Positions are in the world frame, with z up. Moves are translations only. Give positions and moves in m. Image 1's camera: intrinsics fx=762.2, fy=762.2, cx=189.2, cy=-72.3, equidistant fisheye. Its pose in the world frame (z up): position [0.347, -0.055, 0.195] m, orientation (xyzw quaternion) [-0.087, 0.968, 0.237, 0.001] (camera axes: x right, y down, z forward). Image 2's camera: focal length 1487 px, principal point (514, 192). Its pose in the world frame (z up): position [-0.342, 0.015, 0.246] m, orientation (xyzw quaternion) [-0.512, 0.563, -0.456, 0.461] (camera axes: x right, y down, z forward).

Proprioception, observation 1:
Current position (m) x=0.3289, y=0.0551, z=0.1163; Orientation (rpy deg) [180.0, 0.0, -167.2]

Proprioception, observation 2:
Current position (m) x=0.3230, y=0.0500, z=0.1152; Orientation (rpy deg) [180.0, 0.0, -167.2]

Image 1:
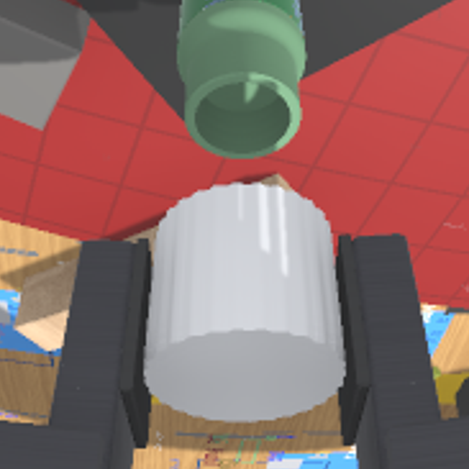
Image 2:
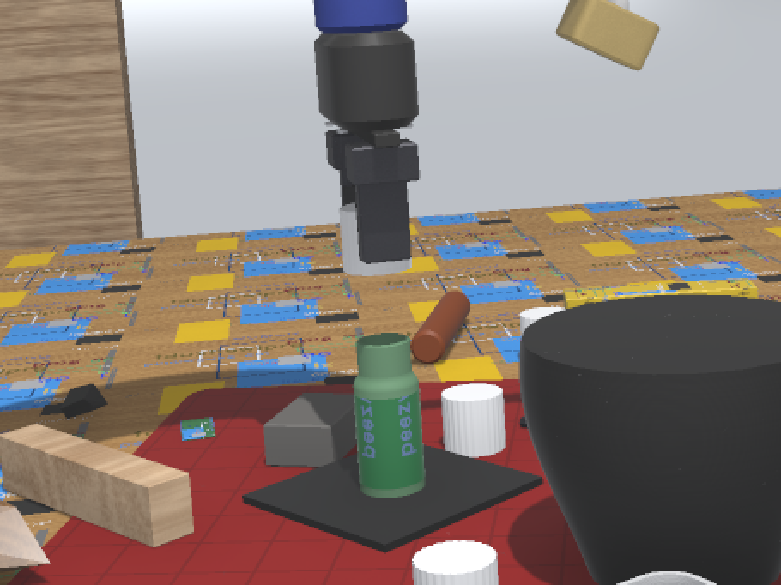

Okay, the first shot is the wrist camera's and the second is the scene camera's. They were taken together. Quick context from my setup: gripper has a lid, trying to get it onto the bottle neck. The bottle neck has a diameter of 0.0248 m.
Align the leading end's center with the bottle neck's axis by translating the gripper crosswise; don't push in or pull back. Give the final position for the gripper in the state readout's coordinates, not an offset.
x=0.3228, y=0.0500, z=0.1152

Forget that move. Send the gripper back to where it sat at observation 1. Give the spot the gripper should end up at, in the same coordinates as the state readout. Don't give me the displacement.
x=0.3289, y=0.0551, z=0.1163

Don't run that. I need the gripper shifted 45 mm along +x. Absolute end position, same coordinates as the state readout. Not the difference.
x=0.3680, y=0.0500, z=0.1152
